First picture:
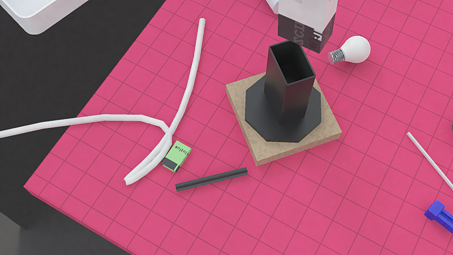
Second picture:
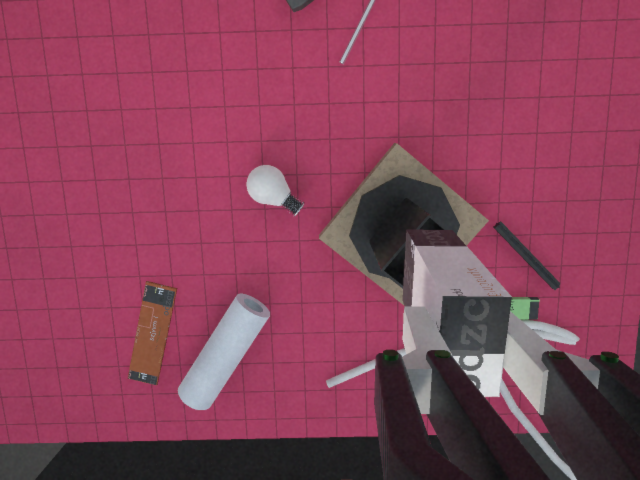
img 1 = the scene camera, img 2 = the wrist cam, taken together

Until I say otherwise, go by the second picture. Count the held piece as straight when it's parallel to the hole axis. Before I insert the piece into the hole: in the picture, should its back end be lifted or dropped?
Lifted
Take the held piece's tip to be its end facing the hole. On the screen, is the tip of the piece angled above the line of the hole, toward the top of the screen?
Yes
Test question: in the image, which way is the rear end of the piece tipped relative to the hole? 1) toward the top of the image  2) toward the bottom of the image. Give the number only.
2
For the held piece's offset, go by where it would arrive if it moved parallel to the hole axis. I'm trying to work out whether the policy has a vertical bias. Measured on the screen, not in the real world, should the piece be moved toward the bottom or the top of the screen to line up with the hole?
Bottom
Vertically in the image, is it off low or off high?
High
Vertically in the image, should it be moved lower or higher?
Lower
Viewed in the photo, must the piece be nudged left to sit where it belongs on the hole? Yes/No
No
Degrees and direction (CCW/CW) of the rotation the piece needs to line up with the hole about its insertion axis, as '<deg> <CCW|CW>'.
38 CW
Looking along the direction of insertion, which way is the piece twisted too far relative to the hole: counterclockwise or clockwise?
counterclockwise
